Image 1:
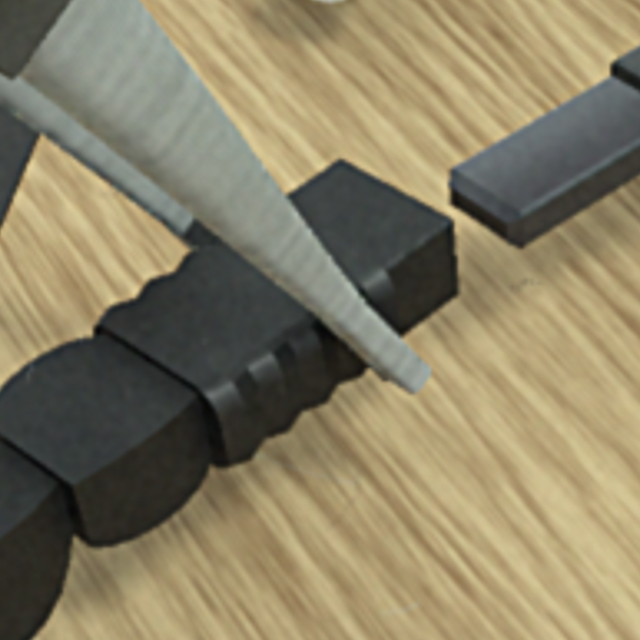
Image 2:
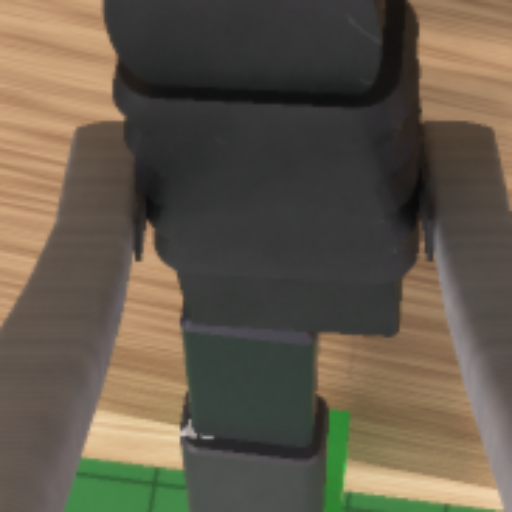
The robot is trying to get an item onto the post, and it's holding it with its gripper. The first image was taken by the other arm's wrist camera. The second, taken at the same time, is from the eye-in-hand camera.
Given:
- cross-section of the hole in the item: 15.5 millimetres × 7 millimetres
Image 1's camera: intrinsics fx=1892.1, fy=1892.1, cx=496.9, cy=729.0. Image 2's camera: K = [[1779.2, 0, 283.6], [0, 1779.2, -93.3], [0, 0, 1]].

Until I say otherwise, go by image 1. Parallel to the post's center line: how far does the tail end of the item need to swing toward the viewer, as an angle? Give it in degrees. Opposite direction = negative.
-2.3
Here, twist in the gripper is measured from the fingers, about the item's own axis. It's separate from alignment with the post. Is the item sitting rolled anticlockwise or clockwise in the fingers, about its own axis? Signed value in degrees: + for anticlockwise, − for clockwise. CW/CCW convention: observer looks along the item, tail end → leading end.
-5.9
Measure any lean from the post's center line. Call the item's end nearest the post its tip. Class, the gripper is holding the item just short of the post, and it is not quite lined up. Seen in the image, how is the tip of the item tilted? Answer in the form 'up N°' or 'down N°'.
up 4.1°
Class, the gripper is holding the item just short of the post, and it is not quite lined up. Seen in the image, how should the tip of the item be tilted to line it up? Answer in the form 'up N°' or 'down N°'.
down 4.1°
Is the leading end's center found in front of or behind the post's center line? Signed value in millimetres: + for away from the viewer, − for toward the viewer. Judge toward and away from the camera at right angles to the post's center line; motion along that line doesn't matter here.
3.5
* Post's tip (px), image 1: (477, 213)
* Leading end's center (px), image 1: (400, 225)
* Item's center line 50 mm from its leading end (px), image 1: (118, 427)
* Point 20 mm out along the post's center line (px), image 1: (365, 280)
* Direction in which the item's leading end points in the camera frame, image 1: [0.67, -0.61, 0.43]
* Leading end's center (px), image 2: (298, 273)
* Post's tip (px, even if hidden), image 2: (250, 304)
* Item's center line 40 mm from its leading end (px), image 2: (266, 55)
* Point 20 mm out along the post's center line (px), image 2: (247, 218)
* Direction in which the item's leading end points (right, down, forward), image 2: [0.08, 0.62, 0.78]
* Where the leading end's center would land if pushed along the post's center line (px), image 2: (298, 311)
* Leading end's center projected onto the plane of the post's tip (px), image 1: (452, 195)
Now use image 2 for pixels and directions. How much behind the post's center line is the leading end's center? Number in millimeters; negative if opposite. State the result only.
-0.9
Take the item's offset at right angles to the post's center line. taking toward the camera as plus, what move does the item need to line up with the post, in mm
-0.9 mm
